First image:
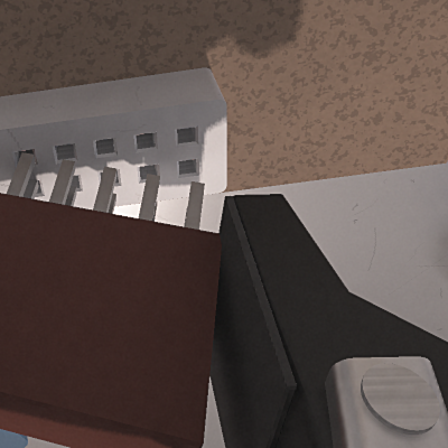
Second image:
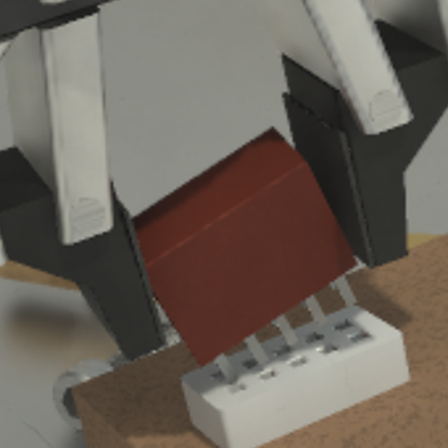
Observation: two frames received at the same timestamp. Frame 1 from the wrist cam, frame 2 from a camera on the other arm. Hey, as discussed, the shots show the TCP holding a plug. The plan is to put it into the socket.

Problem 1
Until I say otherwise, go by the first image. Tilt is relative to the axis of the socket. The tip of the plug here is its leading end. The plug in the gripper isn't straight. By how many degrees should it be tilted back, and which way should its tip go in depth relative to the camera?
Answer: 11.4°, tip away from the camera
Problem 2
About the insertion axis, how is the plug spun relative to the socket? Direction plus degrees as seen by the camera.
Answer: CW 7.0°
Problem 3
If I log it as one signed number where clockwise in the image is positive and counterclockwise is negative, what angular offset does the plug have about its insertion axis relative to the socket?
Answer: 7.0°
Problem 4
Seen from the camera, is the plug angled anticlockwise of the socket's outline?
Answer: No
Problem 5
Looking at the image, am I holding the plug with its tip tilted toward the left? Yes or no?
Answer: No
